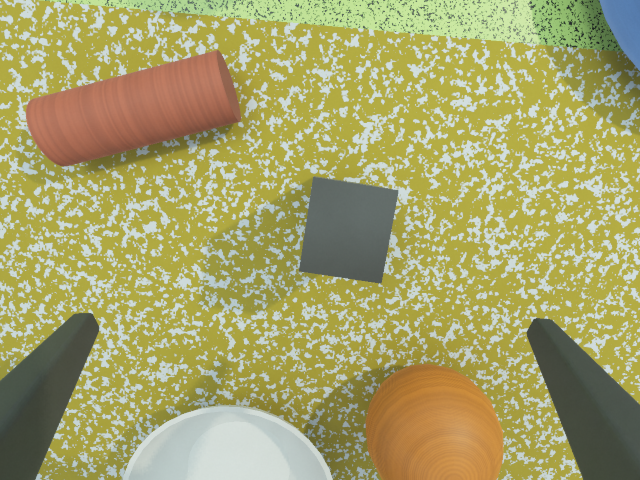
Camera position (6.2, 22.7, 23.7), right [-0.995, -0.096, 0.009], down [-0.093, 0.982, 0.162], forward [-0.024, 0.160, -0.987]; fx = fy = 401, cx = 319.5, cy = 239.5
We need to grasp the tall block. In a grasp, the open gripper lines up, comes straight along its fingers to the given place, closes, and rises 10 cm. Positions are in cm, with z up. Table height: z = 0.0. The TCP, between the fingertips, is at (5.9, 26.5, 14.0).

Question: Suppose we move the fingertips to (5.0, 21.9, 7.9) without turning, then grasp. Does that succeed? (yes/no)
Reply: no
